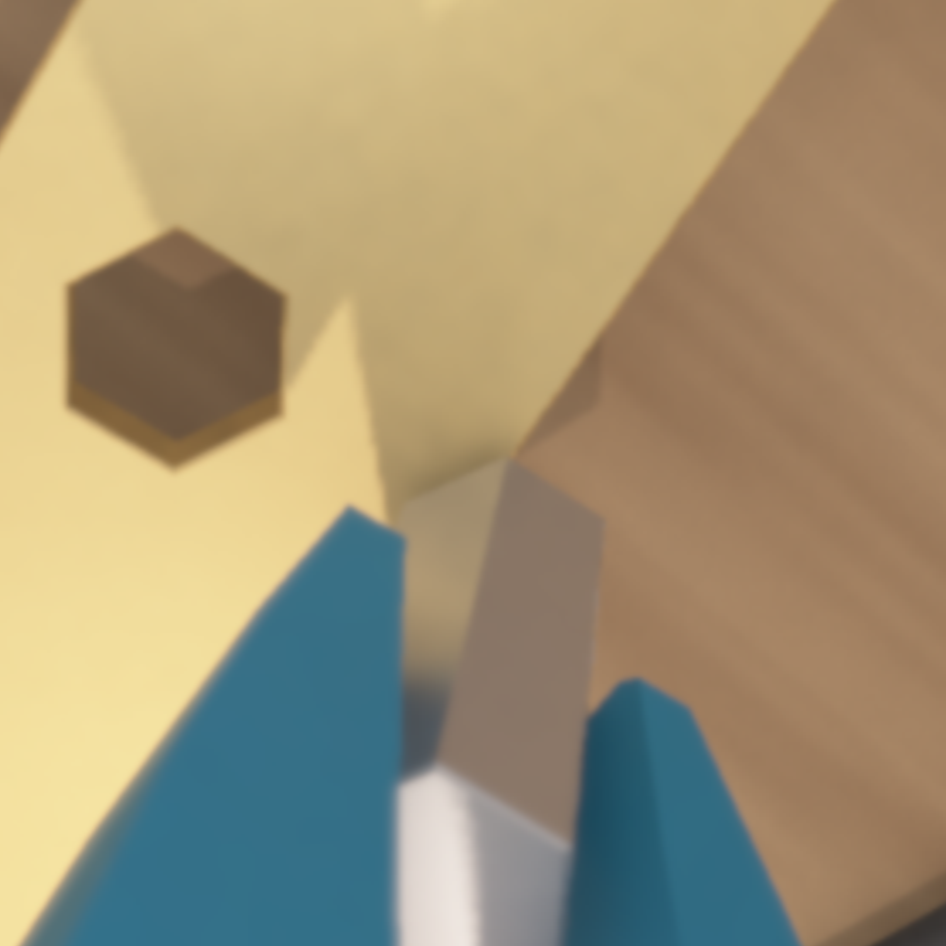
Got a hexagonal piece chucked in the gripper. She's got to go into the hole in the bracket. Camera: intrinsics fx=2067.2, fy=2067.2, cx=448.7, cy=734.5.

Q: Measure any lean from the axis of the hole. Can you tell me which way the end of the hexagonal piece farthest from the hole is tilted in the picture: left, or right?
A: Left

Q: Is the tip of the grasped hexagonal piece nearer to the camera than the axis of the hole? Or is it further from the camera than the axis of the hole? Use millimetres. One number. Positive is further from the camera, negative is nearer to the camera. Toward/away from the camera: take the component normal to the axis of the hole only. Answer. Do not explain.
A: 18.1

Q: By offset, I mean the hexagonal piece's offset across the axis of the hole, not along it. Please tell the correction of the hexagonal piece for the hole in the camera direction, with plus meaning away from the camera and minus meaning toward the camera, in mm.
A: -18.1 mm

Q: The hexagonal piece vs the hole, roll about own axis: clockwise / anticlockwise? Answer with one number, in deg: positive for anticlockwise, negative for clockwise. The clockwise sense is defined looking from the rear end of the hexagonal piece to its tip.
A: 2

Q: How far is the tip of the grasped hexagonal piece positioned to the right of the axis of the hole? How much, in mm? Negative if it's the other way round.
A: 21.3

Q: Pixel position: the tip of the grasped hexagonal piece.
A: (501, 563)

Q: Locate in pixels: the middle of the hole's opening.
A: (175, 353)

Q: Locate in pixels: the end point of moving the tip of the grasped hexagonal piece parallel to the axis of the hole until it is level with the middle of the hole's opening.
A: (499, 555)
